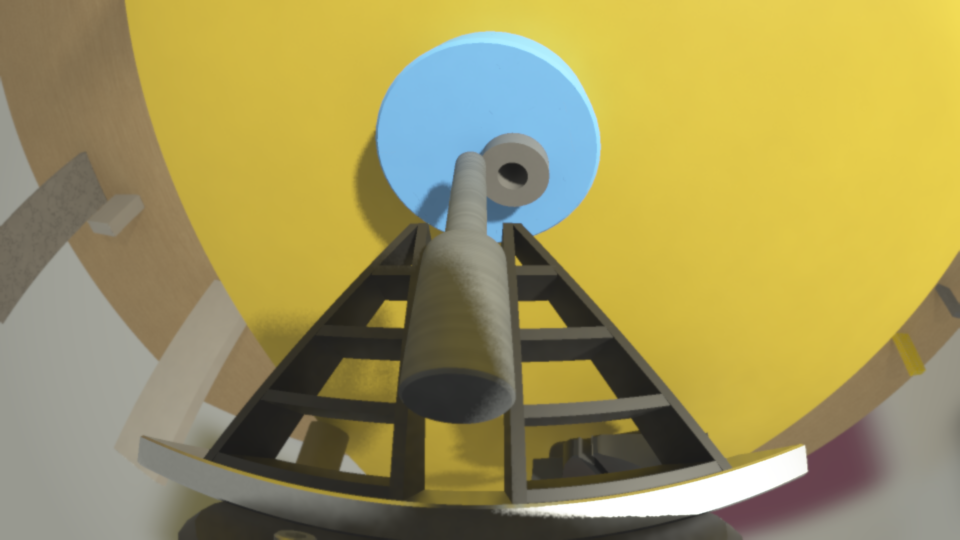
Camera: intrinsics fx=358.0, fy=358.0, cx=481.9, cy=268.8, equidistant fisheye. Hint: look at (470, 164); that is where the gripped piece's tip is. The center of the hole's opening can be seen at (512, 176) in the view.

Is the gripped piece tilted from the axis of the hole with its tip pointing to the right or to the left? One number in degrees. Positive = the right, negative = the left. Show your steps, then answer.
Tip at (470, 164)
50 mm back along its center line: (462, 293)
If it were straight, that would be at (423, 297)
The difference has a component of 36.9 px to the right
At about 5.94 px/mm, that's 36.9 / 5.94 = 6.2 mm
Its tail end leans asin(6.2 / 50) = 7° that way, so its tip points to the left
Answer: -7
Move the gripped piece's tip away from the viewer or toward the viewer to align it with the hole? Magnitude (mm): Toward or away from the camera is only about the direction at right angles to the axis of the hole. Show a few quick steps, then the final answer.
Tip at (470, 164), hole at (512, 176)
Gap along the axis ≈ 2.8 mm
Pushed straight in, it lands at (472, 160)
Its miss has a component of 5.7 px toward the viewer
Scale that way ≈ 3.06 px/mm
Offset = 5.7 / 3.06 = 1.9 mm
Answer: away, 1.9 mm
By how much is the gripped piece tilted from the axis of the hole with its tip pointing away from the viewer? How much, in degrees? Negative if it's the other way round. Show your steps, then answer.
If it were straight, the gripped piece would be seen about 28° from end-on
It's seen about 25° from end-on
Its tail end leans 28 - 25 = 3° toward the viewer, so its tip points away from the viewer
Answer: 3
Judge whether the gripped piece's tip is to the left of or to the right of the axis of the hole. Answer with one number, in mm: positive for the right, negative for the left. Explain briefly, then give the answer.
Tip at (470, 164), hole at (512, 176)
Gap along the axis ≈ 2.8 mm
Pushed straight in, it lands at (472, 160)
Its miss has a component of 43.2 px to the left
Scale that way ≈ 3.5 px/mm
Offset = 43.2 / 3.5 = 12.3 mm
Answer: -12.3
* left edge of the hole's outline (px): (497, 172)
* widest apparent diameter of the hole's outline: 31 px
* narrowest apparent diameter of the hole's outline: 27 px
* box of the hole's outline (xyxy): [497, 162, 528, 189]
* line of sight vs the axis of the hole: 28°
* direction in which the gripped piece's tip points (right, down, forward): [0.00, -0.66, 0.75]
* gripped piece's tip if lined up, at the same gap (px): (512, 180)
